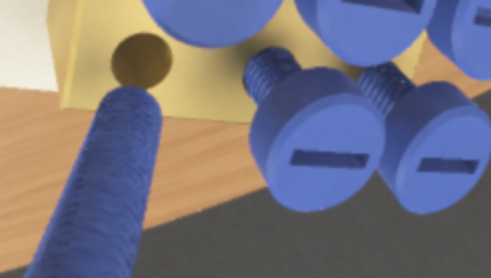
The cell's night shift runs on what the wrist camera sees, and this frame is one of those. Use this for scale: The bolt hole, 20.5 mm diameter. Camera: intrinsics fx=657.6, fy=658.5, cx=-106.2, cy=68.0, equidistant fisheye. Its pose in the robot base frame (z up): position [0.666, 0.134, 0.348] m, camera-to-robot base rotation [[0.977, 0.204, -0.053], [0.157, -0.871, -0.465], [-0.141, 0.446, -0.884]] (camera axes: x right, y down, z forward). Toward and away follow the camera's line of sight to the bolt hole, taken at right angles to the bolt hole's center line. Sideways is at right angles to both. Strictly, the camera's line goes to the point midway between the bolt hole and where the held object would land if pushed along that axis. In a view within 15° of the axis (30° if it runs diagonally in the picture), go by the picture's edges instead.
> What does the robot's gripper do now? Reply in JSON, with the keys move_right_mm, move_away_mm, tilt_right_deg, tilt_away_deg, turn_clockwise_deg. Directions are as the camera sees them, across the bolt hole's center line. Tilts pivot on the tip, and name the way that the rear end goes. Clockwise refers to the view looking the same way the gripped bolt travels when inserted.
{"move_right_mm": 9.3, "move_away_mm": -2.2, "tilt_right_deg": 14, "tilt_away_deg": 11, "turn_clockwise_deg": 0}

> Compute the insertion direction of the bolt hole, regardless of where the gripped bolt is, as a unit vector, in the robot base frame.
[0.00, 0.00, -1.00]

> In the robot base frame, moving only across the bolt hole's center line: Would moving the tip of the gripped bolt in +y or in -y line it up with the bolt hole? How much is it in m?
+y, 0.0073 m

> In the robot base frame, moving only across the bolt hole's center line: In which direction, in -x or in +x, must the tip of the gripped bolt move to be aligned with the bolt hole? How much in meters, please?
+x, 0.0060 m

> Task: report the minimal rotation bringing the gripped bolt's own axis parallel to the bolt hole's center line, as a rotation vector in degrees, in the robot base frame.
[0, 18, 0]

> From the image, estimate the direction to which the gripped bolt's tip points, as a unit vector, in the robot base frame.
[0.31, -0.01, -0.95]
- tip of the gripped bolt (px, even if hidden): (129, 115)
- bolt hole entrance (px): (141, 62)
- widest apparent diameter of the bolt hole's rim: 64 px
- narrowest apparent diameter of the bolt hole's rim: 57 px
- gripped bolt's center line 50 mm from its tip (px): (101, 210)
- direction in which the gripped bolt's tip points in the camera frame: [0.43, -0.36, 0.83]
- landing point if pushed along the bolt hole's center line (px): (117, 78)
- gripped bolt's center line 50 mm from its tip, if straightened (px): (164, 229)
